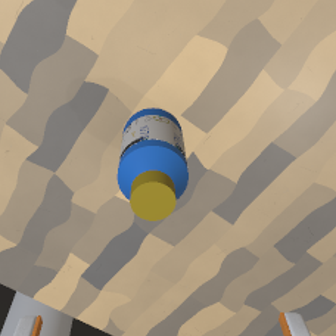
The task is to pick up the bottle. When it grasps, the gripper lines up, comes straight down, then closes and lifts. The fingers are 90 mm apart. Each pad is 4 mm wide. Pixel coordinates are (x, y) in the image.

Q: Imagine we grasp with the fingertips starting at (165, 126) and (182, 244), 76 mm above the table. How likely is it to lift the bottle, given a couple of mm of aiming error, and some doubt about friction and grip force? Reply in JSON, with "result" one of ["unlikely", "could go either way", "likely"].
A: {"result": "unlikely"}
